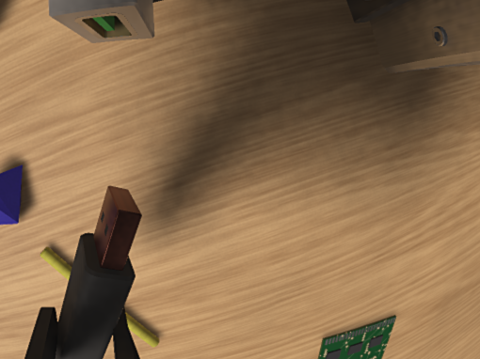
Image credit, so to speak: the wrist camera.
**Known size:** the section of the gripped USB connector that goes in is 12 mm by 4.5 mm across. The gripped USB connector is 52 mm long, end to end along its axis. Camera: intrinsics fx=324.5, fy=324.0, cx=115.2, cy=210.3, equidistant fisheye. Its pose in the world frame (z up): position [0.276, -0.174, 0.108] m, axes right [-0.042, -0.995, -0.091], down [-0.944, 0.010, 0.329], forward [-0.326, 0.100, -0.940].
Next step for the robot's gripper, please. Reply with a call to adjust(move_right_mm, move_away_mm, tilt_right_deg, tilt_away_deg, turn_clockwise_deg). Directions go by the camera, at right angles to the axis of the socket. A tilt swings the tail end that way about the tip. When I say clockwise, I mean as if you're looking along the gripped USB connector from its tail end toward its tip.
adjust(-1.5, -5.6, 18, -6, -24)
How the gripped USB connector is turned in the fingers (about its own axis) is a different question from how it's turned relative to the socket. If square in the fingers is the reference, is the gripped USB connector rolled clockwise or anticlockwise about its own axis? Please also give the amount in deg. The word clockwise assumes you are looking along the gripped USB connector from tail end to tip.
Clockwise, 6.1°
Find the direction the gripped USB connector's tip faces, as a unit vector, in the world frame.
[0.95, -0.32, 0.03]
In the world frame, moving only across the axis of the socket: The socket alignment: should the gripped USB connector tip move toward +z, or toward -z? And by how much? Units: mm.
+z, 5.7 mm
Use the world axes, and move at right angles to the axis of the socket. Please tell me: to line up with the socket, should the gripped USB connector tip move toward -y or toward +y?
+y
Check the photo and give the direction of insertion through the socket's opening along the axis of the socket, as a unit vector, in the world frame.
[1.00, 0.00, -0.05]
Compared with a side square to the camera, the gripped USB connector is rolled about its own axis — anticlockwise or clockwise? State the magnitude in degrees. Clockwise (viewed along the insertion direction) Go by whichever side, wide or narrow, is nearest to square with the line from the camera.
Clockwise, 17.1°
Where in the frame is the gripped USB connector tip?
[124, 198]
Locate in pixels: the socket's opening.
[109, 27]
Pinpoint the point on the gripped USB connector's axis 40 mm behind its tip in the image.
[77, 346]
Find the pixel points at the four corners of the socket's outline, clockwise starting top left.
[80, 19], [115, 14], [132, 35], [103, 37]
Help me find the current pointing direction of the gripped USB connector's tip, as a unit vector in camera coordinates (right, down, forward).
[0.27, -0.89, -0.37]
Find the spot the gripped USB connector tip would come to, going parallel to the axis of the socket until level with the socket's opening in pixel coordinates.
[118, 35]
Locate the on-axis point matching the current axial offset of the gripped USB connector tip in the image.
[116, 206]
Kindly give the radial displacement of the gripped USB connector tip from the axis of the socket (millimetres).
5.8 mm
